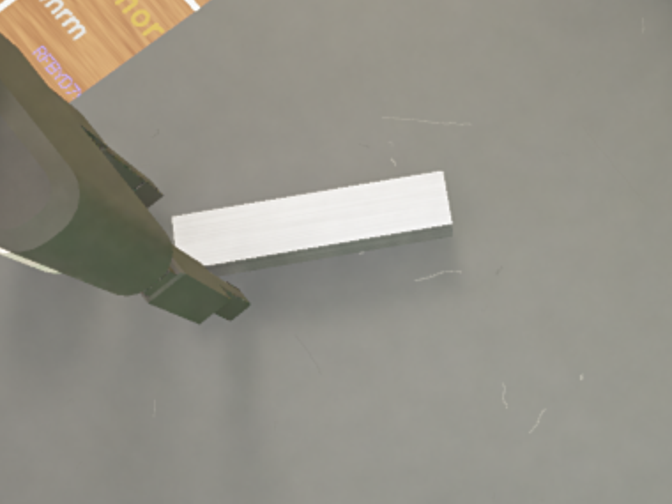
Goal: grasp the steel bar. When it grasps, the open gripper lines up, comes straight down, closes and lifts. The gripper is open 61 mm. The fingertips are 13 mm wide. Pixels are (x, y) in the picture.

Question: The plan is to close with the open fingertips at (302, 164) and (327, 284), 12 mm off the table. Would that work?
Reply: Yes
